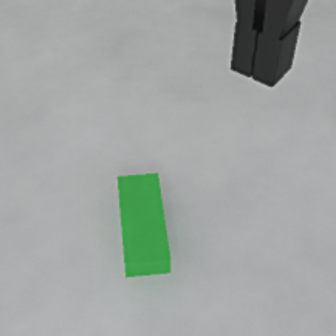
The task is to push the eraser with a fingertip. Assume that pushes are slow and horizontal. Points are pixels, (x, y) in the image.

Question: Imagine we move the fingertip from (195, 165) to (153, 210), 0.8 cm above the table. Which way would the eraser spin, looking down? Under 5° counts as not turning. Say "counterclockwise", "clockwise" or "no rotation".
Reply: counterclockwise
